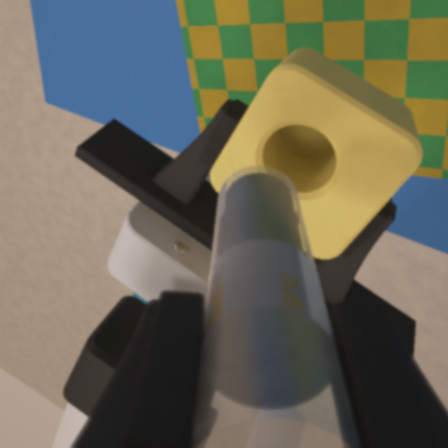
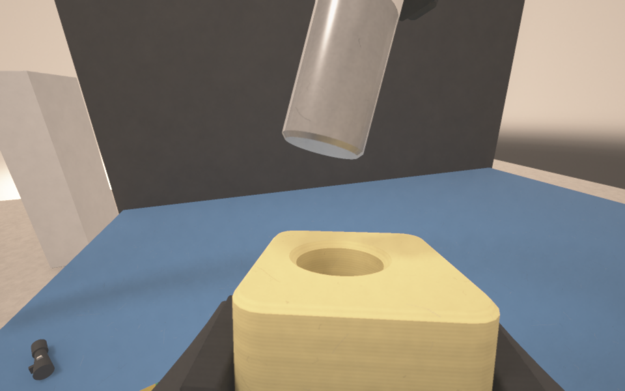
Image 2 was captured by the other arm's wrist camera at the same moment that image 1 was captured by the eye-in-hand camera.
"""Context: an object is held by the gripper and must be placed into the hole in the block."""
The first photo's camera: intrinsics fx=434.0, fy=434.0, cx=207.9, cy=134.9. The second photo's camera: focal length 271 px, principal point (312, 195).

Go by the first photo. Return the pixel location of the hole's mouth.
(297, 161)
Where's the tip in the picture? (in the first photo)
(257, 199)
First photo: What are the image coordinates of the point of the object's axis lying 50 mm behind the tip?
(271, 415)
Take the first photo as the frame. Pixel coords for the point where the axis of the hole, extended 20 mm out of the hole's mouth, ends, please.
(283, 195)
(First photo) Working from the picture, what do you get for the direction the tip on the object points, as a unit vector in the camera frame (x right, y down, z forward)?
[0.08, -0.35, 0.94]
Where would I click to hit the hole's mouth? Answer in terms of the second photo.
(339, 254)
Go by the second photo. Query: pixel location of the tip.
(321, 148)
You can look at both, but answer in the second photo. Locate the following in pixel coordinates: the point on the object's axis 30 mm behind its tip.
(357, 8)
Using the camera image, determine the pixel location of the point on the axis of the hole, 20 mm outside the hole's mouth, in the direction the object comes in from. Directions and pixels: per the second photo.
(341, 166)
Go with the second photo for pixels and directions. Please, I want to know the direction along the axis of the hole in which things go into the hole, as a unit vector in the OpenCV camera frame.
[-0.01, 0.99, 0.13]
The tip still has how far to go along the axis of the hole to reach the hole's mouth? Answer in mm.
24 mm
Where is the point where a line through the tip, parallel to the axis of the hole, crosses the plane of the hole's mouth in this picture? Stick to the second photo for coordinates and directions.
(319, 257)
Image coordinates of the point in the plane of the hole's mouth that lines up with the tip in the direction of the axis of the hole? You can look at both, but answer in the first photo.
(278, 159)
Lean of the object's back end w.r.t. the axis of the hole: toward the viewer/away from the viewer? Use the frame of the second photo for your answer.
Away
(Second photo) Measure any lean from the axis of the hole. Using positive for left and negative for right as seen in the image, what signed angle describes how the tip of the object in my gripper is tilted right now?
13.4°
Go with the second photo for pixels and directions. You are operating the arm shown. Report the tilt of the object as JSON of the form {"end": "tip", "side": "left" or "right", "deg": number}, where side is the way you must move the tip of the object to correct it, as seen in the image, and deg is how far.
{"end": "tip", "side": "right", "deg": 13.4}
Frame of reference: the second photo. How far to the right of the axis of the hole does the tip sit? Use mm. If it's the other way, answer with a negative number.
-4
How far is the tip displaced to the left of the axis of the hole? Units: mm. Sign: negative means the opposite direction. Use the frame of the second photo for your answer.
4
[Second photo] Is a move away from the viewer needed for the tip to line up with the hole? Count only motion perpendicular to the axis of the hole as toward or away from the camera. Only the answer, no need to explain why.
Yes
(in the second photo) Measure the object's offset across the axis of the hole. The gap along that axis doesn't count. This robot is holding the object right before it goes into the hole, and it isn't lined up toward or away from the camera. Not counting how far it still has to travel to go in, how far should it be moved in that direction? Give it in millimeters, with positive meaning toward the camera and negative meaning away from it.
-2 mm
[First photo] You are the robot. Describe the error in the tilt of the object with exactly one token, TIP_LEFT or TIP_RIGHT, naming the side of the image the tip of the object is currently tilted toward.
TIP_LEFT
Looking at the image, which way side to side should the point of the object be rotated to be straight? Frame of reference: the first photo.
Right
